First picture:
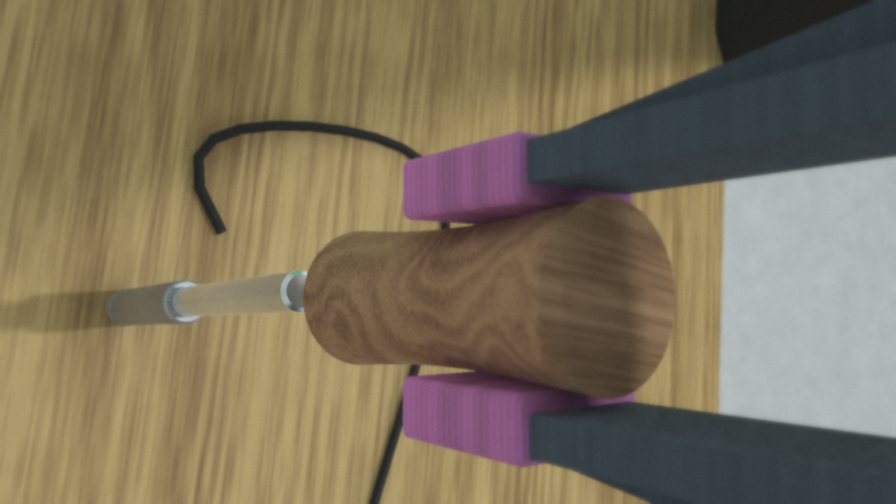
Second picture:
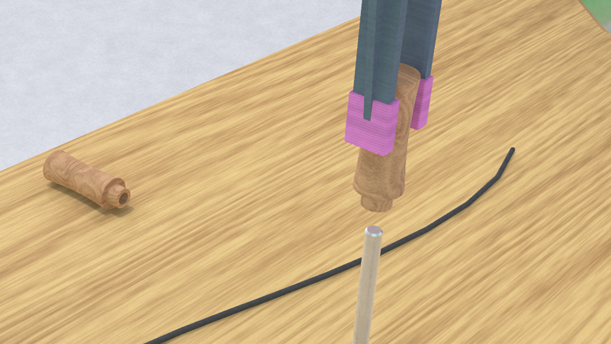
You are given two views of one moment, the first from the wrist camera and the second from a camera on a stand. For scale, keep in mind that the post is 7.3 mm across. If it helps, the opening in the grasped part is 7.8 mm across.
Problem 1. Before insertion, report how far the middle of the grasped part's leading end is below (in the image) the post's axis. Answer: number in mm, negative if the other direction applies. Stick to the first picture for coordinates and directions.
1.6
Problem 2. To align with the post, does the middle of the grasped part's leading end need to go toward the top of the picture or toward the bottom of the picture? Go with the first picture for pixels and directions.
Up
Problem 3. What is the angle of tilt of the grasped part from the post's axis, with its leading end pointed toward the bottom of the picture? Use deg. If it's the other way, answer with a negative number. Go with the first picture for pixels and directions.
-2
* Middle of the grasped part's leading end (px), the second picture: x=376, y=204
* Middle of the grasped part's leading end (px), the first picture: x=338, y=297
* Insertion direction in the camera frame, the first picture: [-0.59, 0.08, 0.80]
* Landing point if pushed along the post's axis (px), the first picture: x=308, y=299
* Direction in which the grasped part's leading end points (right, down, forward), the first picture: [-0.60, 0.05, 0.80]
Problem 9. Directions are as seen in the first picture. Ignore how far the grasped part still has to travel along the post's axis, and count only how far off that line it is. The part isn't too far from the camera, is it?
Yes, it is.
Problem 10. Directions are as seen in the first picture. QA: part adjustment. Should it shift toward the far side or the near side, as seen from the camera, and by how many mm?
Near side, 1.1 mm
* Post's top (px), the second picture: x=374, y=229
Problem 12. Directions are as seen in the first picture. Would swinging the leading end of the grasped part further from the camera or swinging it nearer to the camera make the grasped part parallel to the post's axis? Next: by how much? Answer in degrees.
0°
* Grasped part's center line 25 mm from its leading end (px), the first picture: x=426, y=297
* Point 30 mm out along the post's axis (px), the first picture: x=393, y=282
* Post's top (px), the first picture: x=301, y=291
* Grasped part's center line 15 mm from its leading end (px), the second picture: x=380, y=171
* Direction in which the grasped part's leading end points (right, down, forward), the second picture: [-0.07, 0.86, 0.51]
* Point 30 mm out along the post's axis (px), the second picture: x=381, y=167
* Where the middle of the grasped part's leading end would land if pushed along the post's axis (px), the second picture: x=373, y=226
